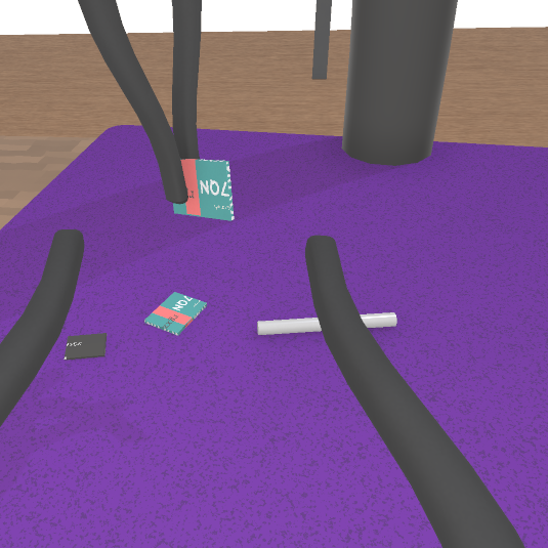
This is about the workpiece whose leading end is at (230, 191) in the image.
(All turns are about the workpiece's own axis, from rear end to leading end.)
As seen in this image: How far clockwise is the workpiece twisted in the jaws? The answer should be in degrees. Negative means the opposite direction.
9

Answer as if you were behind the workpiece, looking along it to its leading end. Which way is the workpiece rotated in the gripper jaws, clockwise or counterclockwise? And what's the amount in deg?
Counterclockwise, 9°

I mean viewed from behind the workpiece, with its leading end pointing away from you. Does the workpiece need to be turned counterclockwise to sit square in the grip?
No

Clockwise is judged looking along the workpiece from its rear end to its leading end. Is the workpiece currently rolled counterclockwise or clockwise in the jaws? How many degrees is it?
Counterclockwise, 9°
